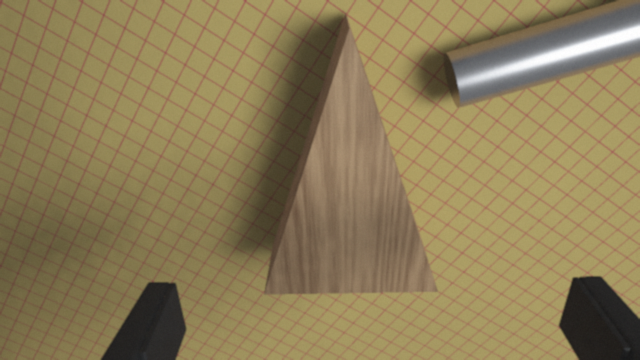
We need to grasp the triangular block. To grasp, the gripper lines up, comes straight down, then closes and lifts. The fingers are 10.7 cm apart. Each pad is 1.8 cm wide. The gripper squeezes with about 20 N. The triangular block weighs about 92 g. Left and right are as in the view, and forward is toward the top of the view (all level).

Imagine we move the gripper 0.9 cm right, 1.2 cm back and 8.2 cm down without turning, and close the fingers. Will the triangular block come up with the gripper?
Yes.

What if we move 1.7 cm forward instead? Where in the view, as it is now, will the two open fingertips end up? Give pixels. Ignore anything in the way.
[173, 259] and [580, 253]

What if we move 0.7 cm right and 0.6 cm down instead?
[212, 291] and [580, 286]

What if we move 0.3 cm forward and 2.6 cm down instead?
[202, 242] and [530, 237]
